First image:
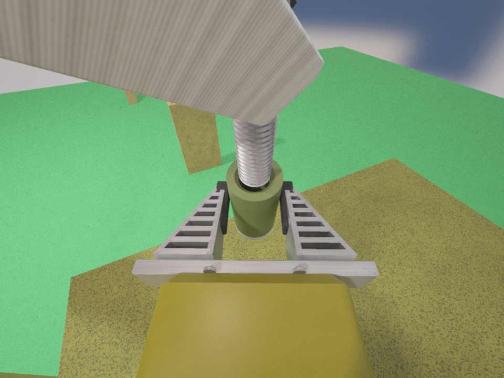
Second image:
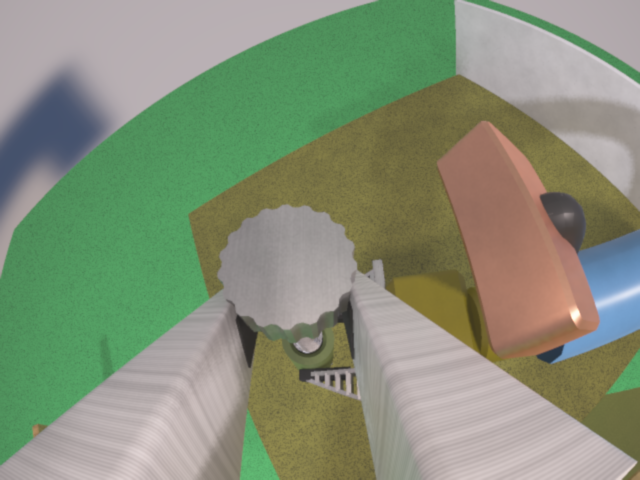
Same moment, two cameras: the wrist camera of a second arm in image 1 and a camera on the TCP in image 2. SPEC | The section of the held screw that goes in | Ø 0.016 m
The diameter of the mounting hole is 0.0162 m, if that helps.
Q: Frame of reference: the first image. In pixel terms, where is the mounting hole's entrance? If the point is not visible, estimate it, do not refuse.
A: (254, 175)

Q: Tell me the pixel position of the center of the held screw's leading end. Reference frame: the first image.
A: (254, 174)

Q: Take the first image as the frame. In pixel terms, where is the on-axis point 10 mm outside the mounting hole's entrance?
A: (254, 163)

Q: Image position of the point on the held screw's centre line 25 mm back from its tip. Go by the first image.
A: (254, 136)

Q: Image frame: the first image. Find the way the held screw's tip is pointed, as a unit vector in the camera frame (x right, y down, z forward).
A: [0.01, 0.52, 0.86]

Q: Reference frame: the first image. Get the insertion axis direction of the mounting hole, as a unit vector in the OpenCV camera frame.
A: [0.01, 0.52, 0.86]

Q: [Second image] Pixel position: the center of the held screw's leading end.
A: (307, 338)

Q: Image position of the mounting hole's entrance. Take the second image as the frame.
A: (307, 339)

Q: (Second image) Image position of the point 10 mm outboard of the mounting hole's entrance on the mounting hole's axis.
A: (306, 334)

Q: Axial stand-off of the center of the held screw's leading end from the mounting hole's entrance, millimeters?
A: 1.3 mm

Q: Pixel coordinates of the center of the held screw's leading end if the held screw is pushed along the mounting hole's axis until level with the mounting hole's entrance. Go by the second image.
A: (307, 339)

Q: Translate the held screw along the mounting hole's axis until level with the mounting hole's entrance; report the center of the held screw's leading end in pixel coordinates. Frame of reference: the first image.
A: (254, 175)
